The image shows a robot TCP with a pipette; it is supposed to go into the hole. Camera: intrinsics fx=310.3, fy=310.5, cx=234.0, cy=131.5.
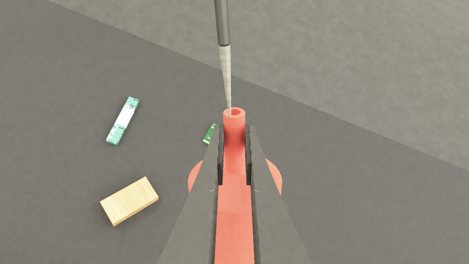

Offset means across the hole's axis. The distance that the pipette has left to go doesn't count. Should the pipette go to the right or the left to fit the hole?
It should go to the right.

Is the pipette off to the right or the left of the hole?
It's off to the left.

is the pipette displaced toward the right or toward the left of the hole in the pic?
toward the left

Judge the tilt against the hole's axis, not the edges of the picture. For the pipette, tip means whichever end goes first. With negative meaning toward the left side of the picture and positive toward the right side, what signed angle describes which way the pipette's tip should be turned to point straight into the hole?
-3°

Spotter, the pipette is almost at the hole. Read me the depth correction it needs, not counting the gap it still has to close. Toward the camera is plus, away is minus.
-9 mm
